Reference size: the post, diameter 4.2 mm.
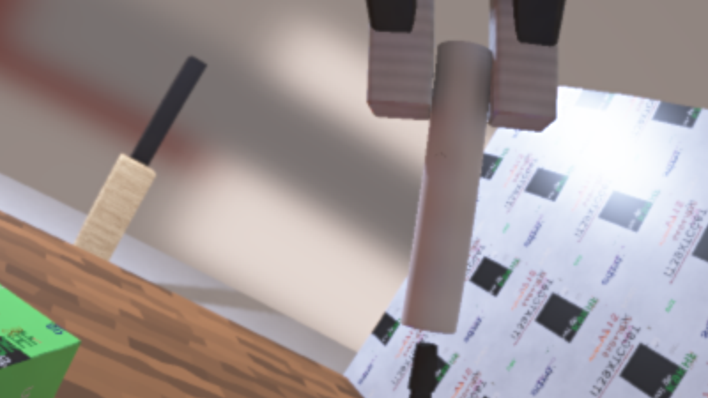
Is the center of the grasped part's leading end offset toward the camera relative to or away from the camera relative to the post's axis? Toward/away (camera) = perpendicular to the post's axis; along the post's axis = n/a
away
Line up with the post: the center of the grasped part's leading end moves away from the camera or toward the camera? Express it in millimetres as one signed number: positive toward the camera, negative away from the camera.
+6.4
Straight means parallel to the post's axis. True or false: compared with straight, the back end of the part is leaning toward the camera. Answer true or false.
false
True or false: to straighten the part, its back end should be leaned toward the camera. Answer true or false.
true
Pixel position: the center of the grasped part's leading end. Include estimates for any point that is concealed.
[427, 328]
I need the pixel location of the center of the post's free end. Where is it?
[426, 344]
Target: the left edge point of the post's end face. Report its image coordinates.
[415, 342]
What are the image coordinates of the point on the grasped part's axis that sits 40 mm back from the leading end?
[463, 74]
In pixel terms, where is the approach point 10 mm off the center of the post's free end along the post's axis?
[434, 275]
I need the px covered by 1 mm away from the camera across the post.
1.3
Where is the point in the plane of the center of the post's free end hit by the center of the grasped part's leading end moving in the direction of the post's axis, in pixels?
[427, 336]
